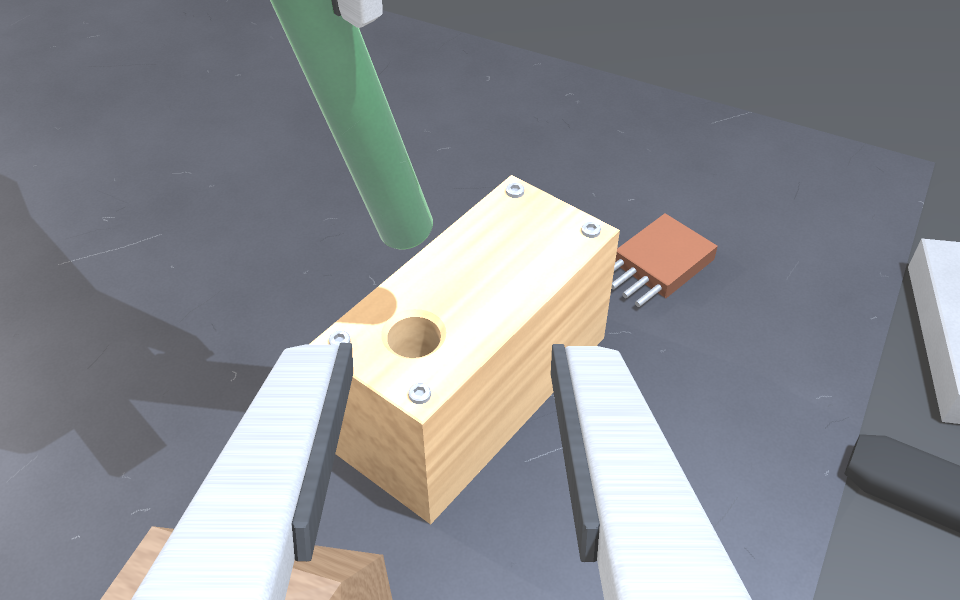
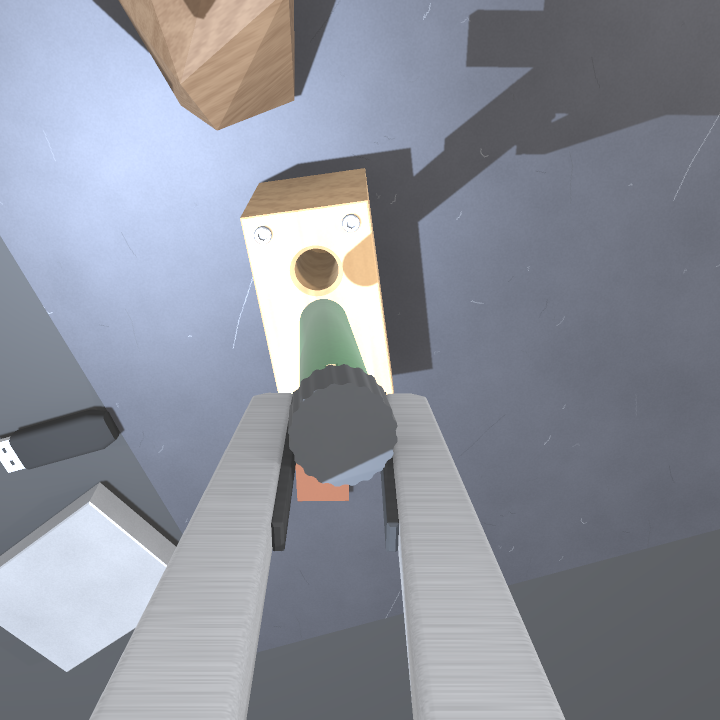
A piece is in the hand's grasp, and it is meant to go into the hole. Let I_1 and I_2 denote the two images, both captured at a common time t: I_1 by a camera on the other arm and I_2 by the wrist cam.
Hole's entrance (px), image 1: [413, 333]
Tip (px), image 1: [407, 229]
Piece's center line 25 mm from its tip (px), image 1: [372, 148]
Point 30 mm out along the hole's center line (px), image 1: [406, 243]
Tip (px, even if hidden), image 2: [323, 321]
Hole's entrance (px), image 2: [316, 271]
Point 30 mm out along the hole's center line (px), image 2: [310, 311]
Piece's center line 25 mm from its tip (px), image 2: [327, 343]
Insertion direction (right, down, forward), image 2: [-0.01, -0.45, 0.89]
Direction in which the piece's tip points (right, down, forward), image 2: [-0.08, -0.24, 0.97]
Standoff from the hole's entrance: 30 mm
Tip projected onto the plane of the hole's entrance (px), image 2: [327, 280]
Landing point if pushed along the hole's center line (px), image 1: [414, 319]
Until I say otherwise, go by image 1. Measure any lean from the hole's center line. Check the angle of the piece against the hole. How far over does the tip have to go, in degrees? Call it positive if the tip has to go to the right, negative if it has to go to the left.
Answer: -13°
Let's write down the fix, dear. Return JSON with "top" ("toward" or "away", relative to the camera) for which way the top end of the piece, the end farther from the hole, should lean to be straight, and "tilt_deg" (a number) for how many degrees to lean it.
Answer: {"top": "away", "tilt_deg": 4}
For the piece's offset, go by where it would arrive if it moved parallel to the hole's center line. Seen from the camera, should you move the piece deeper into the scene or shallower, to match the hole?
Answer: Shallower
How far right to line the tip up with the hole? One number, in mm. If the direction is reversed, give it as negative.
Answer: -1
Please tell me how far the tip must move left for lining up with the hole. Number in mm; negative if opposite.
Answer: 1
